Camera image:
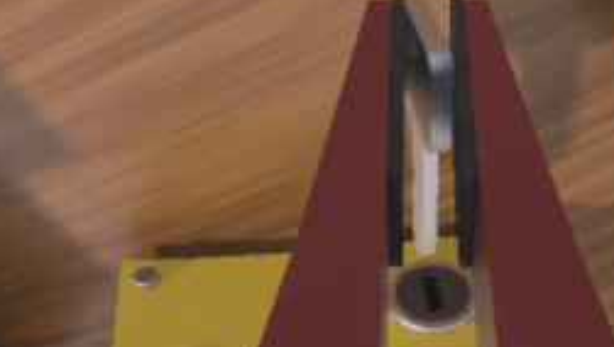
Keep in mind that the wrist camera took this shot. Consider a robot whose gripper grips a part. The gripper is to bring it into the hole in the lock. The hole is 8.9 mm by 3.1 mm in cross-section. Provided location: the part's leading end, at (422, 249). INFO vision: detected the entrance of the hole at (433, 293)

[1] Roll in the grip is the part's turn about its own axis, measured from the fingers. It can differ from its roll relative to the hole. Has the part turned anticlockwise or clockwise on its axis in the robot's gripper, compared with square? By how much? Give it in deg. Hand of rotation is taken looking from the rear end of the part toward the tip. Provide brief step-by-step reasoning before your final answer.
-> Across its tip, its midline runs from (416, 250) to (429, 247)
Square in the fingers, that would run from (415, 249) to (429, 249)
So it's rolled about 15° anticlockwise
=> anticlockwise, 15 degrees
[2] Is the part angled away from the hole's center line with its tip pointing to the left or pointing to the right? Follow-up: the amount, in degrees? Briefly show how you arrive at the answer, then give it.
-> Tip at (422, 249)
50 mm back along its center line: (425, 24)
If it were straight, that would be at (425, 24)
The difference has a component of 0.0 px to the right
At about 6.77 px/mm, that's 0.0 / 6.77 = 0.0 mm
Its rear end leans asin(0.0 / 50) = 0° that way
=> 0 degrees
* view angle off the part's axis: 42 degrees
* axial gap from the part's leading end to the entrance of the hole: 13.5 mm
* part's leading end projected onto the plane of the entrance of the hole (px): (422, 294)
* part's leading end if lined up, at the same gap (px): (434, 247)
